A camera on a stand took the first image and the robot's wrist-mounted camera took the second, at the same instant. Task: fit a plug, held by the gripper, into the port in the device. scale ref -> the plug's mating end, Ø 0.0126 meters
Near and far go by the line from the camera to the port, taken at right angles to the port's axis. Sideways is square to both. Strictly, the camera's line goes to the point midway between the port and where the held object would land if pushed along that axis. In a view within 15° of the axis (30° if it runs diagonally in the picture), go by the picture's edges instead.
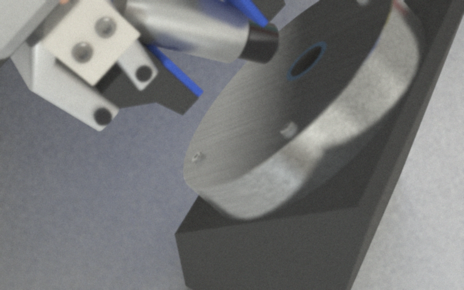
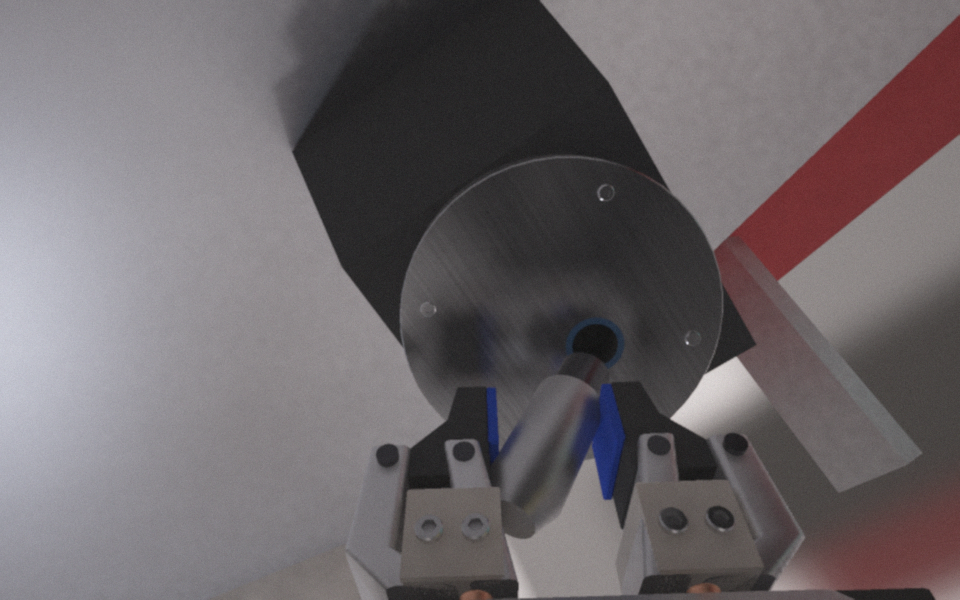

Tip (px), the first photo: [271, 44]
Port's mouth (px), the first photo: [306, 61]
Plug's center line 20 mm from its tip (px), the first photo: [215, 30]
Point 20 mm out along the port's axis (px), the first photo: [262, 16]
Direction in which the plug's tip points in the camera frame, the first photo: [0.84, 0.13, 0.52]
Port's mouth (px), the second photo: [595, 345]
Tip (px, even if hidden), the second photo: [587, 368]
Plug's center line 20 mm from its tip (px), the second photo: [561, 419]
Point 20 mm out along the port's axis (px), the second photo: [611, 374]
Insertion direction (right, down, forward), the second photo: [0.00, -0.29, 0.96]
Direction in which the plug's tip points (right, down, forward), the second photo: [0.45, -0.52, 0.72]
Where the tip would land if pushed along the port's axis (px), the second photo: [579, 350]
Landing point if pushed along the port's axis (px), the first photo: [298, 71]
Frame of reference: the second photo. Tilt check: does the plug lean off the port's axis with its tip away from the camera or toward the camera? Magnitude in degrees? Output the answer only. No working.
2 deg toward
